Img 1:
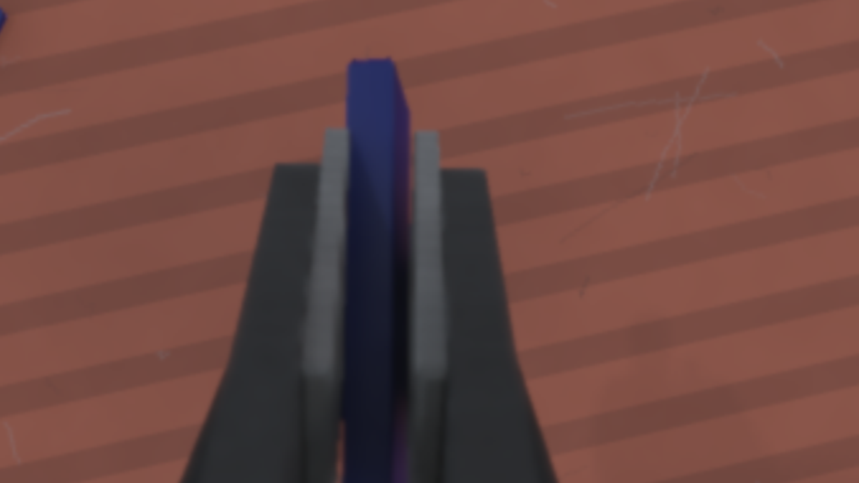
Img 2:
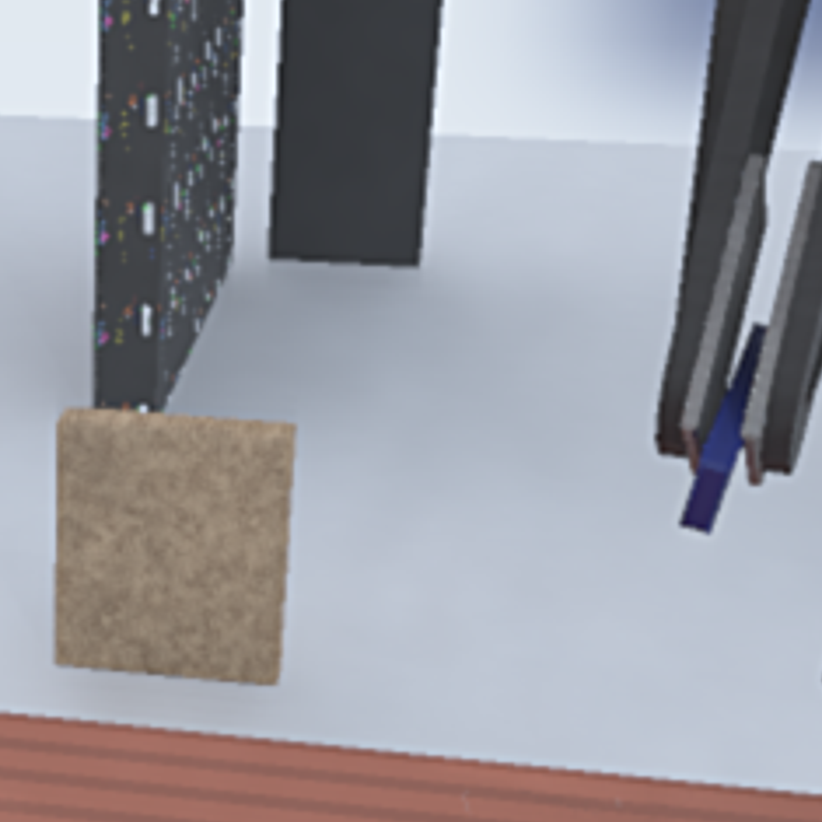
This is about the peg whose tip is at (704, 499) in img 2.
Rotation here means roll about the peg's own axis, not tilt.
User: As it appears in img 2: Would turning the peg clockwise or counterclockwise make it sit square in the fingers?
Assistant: Counterclockwise
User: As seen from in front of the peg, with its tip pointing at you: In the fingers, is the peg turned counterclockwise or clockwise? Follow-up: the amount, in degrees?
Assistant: Clockwise, 9°
